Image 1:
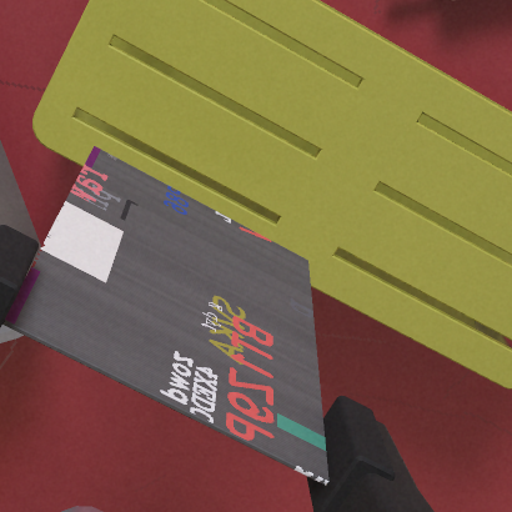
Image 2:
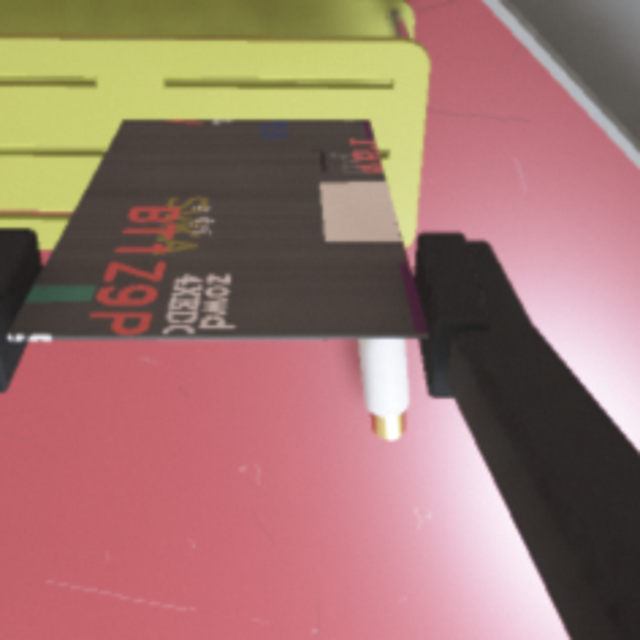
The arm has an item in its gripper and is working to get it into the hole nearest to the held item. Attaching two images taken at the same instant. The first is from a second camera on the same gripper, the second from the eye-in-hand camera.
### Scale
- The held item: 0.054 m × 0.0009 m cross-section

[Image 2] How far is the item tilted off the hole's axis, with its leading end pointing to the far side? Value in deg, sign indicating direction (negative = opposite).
6
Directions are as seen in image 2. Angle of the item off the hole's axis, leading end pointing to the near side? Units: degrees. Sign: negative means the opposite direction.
-6
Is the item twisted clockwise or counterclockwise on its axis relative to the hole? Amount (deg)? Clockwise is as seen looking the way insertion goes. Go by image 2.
0°
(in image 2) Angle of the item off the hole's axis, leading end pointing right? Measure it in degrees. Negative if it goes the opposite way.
-1
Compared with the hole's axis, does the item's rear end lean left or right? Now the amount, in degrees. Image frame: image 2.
1° right
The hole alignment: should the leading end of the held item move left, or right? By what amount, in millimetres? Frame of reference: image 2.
6.2 mm right
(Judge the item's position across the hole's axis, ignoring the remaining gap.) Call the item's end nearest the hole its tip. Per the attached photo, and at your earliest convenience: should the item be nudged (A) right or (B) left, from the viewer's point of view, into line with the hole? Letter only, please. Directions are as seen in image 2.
A
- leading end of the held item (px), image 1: (202, 205)
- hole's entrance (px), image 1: (178, 168)
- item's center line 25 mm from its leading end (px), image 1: (195, 248)
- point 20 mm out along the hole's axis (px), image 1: (177, 189)
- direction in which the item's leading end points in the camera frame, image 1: [0.07, -0.43, 0.90]
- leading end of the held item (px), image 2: (246, 120)
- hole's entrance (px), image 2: (278, 83)
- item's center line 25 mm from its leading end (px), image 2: (241, 162)
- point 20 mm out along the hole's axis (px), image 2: (275, 117)
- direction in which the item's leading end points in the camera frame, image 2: [-0.01, -0.41, 0.91]
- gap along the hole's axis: 22.2 mm
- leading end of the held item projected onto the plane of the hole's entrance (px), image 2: (252, 82)
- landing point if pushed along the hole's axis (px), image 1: (201, 180)
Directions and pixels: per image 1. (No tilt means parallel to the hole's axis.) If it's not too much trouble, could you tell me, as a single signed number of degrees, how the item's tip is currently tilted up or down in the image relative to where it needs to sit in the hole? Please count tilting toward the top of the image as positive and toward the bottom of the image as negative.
+4°
